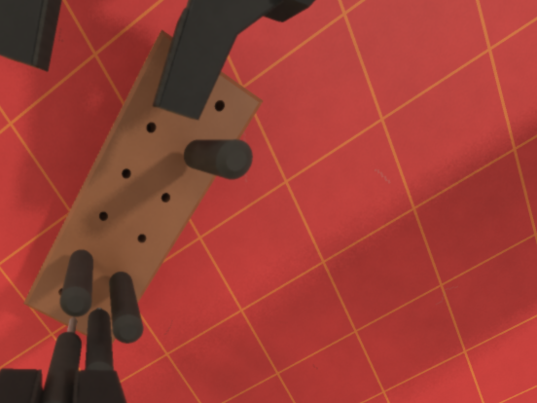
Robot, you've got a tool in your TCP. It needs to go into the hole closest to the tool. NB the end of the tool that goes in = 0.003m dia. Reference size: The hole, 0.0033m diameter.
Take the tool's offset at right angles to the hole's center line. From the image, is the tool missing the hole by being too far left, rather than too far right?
No
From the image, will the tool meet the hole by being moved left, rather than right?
Yes
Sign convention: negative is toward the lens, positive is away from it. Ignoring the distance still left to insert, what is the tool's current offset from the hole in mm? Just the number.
6.6
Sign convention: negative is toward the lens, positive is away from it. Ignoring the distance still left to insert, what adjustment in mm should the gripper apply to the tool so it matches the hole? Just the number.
-6.6
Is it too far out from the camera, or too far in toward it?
Too far out from the camera, 6.6 mm.
